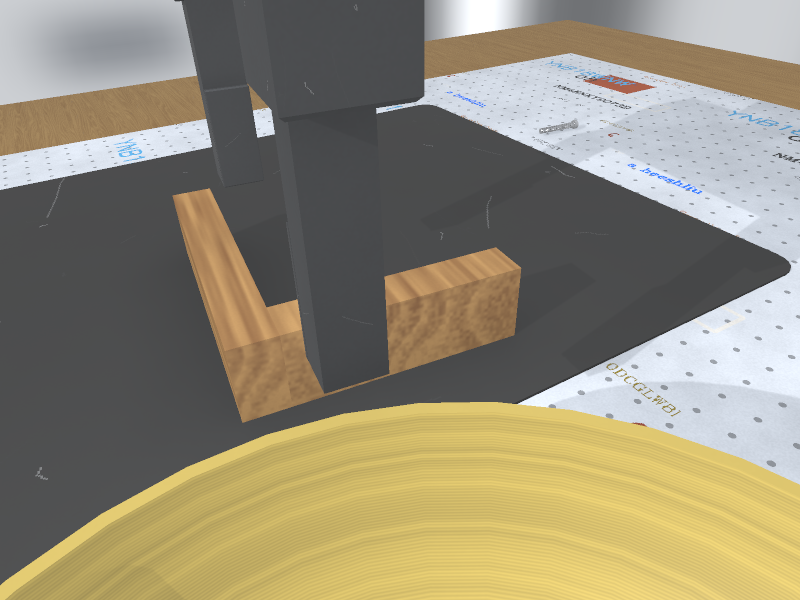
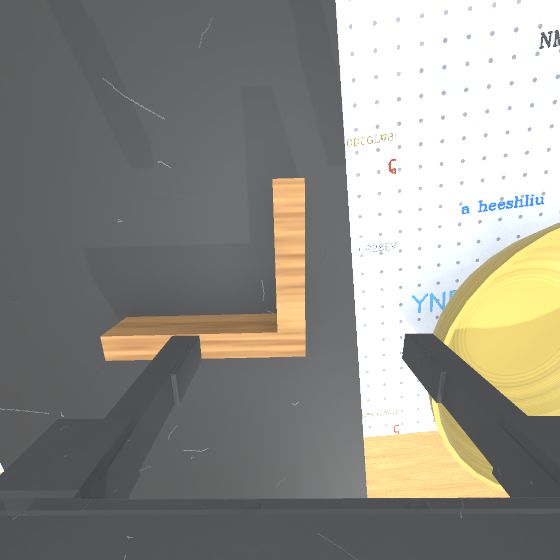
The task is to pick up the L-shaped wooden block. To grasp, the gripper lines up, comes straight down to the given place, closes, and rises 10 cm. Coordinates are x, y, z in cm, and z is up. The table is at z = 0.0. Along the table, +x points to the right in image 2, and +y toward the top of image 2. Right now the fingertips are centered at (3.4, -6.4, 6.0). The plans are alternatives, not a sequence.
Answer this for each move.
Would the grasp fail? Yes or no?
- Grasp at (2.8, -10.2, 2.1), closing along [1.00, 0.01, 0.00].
Yes
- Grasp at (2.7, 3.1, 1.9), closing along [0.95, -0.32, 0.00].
Yes
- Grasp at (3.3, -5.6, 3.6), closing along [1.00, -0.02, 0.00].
Yes
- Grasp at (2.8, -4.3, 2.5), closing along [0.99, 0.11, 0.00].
No
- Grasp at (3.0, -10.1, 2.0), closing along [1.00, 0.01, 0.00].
Yes
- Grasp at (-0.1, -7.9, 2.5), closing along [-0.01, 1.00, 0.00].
No
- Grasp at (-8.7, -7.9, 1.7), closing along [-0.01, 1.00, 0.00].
No
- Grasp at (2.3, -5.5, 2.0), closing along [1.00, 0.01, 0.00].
No
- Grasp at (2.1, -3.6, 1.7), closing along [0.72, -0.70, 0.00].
No
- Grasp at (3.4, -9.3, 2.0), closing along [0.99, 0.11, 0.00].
Yes
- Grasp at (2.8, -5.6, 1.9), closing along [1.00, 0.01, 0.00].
No
